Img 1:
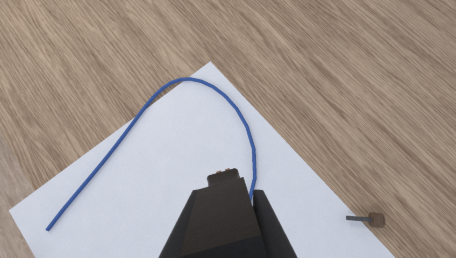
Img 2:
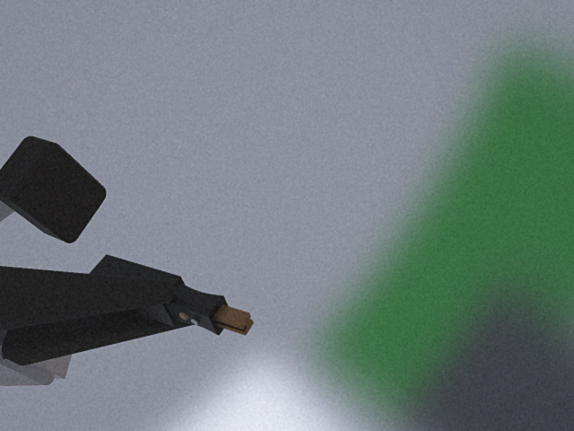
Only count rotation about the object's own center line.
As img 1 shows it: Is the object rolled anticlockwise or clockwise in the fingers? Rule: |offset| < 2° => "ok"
Anticlockwise
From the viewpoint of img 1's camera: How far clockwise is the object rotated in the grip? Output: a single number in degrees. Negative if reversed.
-15.4
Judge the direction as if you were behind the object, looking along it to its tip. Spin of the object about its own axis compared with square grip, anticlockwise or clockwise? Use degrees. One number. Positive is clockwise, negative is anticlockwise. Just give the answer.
-15.4
